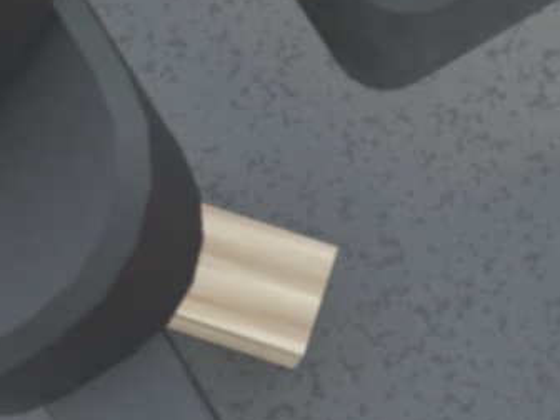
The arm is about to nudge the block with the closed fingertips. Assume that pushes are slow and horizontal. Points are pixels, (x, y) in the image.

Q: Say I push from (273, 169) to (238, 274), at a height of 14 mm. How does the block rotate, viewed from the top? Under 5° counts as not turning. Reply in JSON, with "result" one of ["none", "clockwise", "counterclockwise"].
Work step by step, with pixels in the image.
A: In the image, it goes mostly down.
The center of mass is at (232, 284).
The push's line passes through the center of mass.
Pushing down, through the center of mass, slides it with almost no turn.
Answer: {"result": "none"}
